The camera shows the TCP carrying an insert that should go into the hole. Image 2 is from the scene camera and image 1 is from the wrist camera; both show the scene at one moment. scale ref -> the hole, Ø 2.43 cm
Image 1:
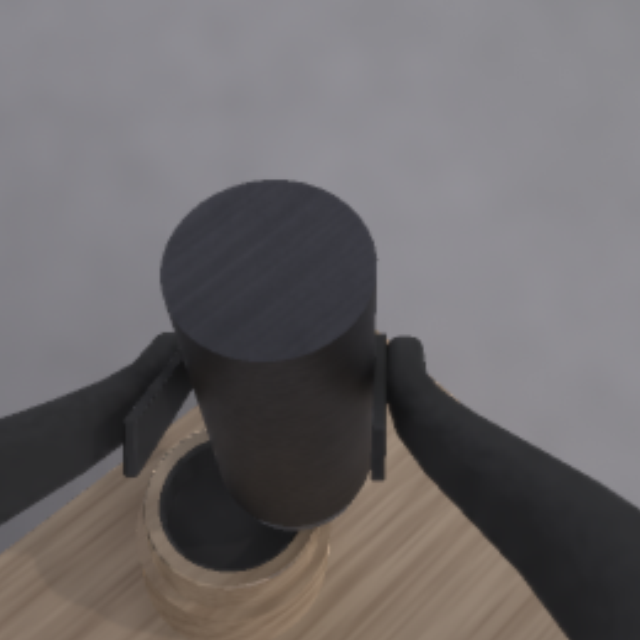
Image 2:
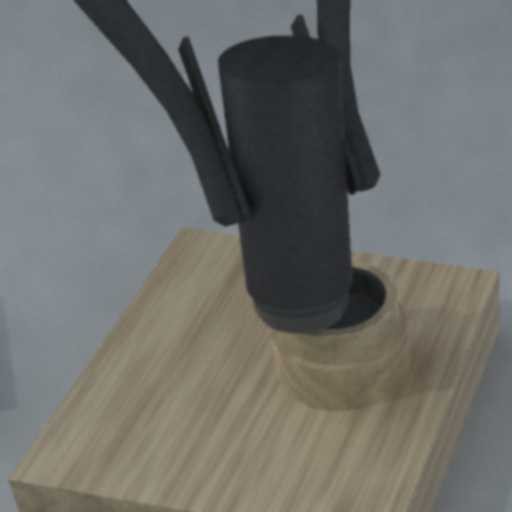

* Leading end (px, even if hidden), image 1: (298, 470)
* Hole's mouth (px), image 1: (233, 500)
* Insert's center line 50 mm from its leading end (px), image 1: (279, 333)
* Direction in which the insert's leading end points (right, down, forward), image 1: [-0.02, 0.58, 0.82]
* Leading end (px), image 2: (302, 310)
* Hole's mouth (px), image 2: (336, 296)
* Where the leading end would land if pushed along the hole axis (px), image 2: (303, 321)
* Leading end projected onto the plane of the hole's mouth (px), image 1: (298, 479)
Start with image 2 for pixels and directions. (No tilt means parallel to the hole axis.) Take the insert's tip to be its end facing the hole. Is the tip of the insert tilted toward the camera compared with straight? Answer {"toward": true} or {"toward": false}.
{"toward": true}
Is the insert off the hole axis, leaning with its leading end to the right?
No
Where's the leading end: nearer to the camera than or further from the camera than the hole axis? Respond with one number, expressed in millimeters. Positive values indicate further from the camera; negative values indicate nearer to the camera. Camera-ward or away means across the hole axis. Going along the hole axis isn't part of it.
-8.2
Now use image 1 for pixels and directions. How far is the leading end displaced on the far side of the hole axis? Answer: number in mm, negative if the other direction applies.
3.7
